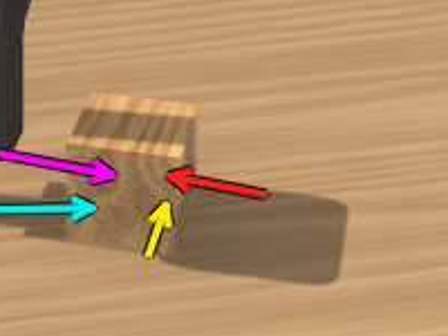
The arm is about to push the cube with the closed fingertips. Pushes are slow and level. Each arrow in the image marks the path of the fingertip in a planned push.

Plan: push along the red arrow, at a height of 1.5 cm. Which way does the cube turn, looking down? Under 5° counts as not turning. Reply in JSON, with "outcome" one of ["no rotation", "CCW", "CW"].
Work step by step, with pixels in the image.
The push goes from (264, 194) to (170, 176).
In the image, it goes mostly left.
The center of mass is at (132, 172).
The push's line passes through the center of mass.
Pushing left, through the center of mass, slides it with almost no turn.
Answer: {"outcome": "no rotation"}
